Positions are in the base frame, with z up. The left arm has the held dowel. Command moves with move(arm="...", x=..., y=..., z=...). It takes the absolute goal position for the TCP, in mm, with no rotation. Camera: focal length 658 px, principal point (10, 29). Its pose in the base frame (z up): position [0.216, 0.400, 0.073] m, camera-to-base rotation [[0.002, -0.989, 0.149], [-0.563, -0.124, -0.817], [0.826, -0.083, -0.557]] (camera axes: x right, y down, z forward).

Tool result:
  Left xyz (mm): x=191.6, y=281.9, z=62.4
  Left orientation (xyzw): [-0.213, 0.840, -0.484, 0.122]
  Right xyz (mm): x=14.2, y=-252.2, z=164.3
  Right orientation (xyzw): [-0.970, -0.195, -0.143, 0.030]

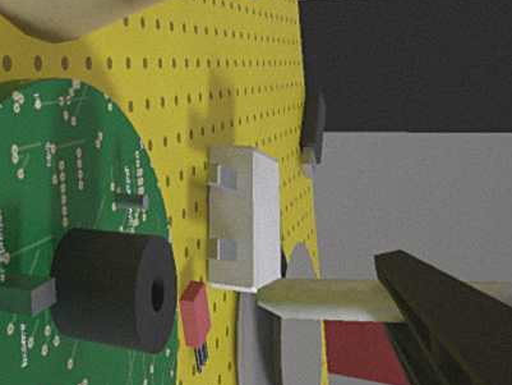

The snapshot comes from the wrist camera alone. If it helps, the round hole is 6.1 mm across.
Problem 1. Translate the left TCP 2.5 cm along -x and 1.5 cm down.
move(arm="left", x=166.6, y=281.9, z=47.4)
